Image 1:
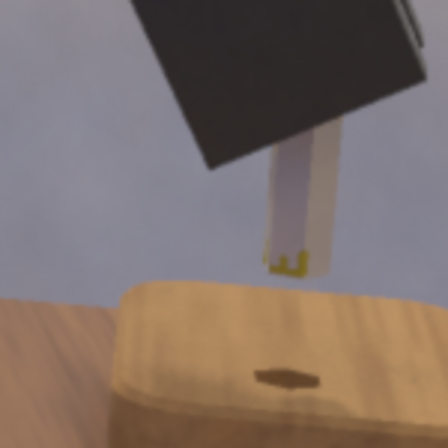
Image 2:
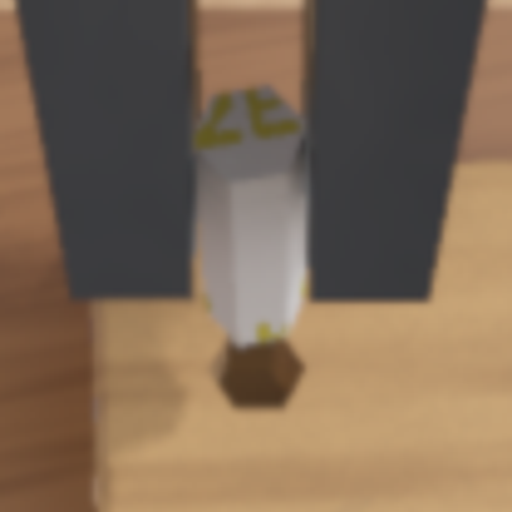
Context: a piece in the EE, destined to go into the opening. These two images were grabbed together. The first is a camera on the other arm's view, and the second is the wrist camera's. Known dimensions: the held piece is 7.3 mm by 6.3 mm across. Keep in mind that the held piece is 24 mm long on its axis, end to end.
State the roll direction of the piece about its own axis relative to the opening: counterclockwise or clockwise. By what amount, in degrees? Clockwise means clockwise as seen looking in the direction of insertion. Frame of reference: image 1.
counterclockwise, 7°
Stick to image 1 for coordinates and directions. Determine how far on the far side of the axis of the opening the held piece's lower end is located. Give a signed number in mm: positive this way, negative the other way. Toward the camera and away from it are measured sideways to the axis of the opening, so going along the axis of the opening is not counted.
-1.0
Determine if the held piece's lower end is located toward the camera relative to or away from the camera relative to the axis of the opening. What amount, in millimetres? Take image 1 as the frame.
toward, 1.0 mm
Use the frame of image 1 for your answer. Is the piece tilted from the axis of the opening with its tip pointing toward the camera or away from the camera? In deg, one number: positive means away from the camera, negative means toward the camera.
5
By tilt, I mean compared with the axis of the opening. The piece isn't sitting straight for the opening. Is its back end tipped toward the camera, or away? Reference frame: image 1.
Toward
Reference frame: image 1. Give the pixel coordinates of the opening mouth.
(287, 378)
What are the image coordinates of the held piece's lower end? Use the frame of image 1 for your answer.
(295, 268)
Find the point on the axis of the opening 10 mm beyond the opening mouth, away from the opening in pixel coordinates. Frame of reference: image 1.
(298, 285)
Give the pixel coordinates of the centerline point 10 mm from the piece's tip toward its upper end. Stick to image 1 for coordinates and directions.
(303, 173)
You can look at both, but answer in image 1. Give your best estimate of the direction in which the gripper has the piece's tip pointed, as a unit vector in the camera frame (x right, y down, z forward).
[-0.03, 0.92, 0.40]
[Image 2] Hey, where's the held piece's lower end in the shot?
(255, 301)
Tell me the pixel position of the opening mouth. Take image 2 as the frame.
(257, 369)
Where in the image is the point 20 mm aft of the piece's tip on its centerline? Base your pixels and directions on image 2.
(250, 163)
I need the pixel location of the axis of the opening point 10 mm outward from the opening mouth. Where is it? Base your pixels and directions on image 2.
(267, 318)
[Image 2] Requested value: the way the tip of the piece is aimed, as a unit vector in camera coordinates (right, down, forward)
[-0.01, 0.36, 0.93]
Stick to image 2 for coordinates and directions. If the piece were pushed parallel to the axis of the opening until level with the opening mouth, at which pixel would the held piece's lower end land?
(244, 364)
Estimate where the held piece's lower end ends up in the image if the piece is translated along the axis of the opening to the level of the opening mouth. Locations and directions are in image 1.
(283, 381)
